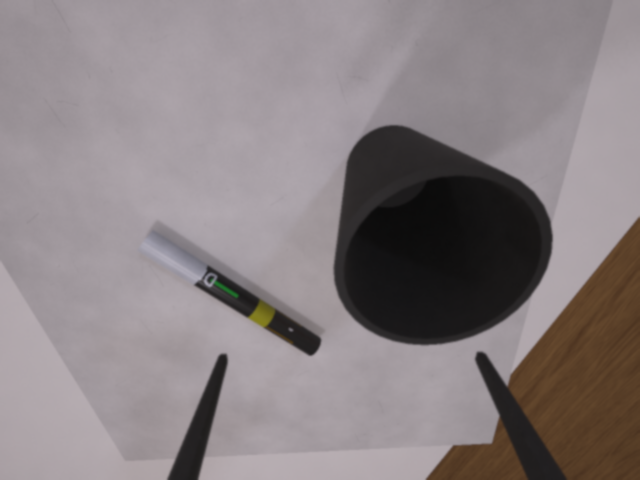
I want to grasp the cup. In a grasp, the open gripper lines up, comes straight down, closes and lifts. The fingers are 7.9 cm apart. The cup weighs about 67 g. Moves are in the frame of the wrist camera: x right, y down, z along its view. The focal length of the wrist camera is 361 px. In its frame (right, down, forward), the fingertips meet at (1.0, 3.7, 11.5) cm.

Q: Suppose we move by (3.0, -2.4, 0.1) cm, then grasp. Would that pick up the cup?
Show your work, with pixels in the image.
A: Open fingertips: (323, 282) and (568, 280)
Their height above the table: 11.0 cm
Way in: clear.
Between the pads: nothing. They close 0.8 cm short of it.
Answer: No.

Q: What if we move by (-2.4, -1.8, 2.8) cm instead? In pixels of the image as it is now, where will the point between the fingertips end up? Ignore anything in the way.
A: (284, 286)

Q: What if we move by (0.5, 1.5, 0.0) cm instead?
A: (366, 404)
